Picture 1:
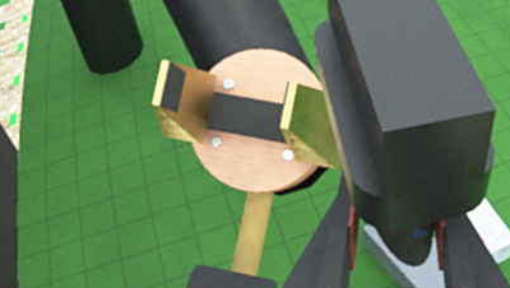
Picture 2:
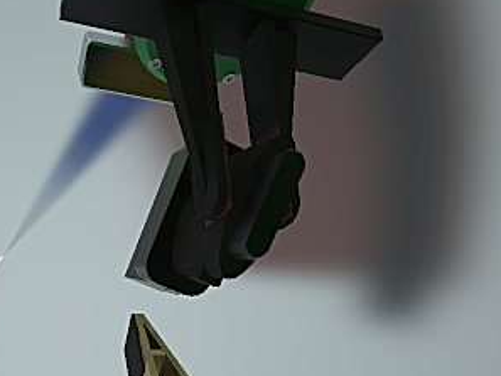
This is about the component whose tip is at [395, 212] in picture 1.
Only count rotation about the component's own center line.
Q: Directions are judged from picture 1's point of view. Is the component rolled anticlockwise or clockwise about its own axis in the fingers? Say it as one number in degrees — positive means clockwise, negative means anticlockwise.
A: -15

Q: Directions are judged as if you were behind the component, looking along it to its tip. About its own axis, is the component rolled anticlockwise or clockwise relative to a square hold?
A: anticlockwise

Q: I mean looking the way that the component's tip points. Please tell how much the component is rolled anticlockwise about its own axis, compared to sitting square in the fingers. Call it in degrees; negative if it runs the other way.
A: +15
